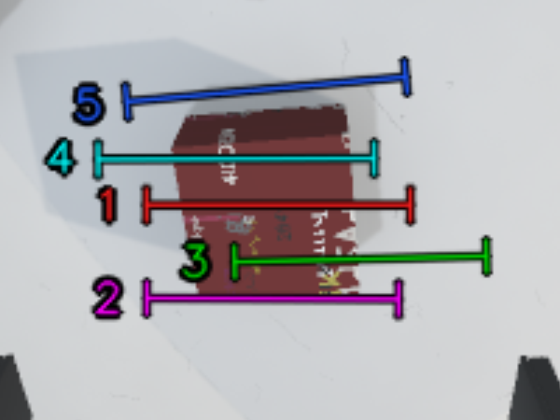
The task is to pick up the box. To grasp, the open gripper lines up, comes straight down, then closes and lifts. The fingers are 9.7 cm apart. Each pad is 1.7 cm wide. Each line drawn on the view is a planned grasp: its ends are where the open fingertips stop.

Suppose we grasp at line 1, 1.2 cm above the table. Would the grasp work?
Yes
